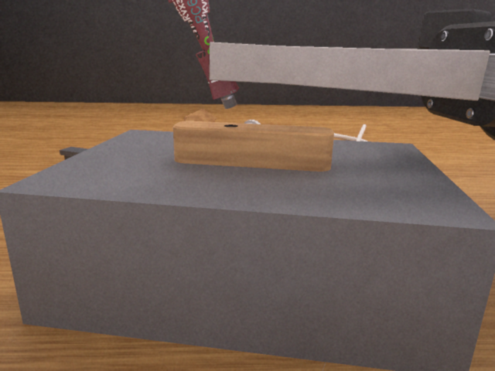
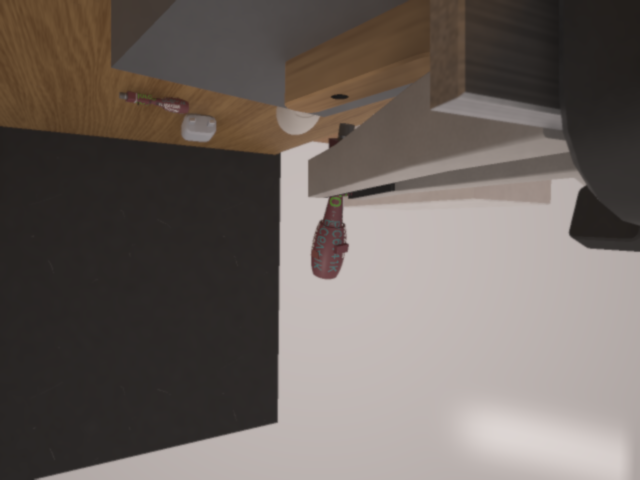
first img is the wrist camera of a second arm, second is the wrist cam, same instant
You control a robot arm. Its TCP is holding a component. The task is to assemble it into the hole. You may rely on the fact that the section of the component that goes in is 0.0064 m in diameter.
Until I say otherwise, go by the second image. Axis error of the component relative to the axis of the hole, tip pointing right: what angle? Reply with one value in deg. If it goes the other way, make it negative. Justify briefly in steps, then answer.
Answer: Tip at (347, 124)
50 mm back along its center line: (330, 237)
If it were straight, that would be at (345, 247)
The difference has a component of 15.6 px left
At about 2.33 px/mm, that's 15.6 / 2.33 = 6.7 mm
Its back end leans asin(6.7 / 50) = 8° that way, so its tip points right
So: 8

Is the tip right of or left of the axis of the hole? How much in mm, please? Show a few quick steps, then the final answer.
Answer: Tip at (347, 124), hole at (339, 96)
Gap along the axis ≈ 10.3 mm
Pushed straight in, it lands at (347, 98)
Its miss has a component of 8.1 px right
Scale that way ≈ 2.49 px/mm
Offset = 8.1 / 2.49 = 3.3 mm
So: right, 3.3 mm

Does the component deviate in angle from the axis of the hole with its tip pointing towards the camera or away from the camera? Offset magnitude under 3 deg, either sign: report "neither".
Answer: towards

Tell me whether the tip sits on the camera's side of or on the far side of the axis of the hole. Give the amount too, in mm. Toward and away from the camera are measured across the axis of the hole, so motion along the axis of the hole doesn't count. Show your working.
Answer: The second image: tip at (347, 124), hole at (339, 96)
The first image: tip at (231, 106), hole at (231, 125)
Let g be the gap along the axis, d the offset away from the second image's camera, and s the offset to the right in the second image
s ≈ 3.3 mm
In the second image it looks 10.5 mm out along the axis: 0.96 g + 0.29 d = 10.5
In the first image it looks 0.0 mm across the axis (right is positive): -0.85 d + 0.53 s = 0.0
Solving: g = 10.3 mm, d = 2.1 mm
So: far side, 2.1 mm
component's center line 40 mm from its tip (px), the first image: (199, 23)
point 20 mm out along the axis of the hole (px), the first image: (231, 85)
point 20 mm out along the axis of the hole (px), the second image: (338, 147)
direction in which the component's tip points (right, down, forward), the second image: [0.13, -0.92, -0.37]
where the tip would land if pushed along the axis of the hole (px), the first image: (230, 127)
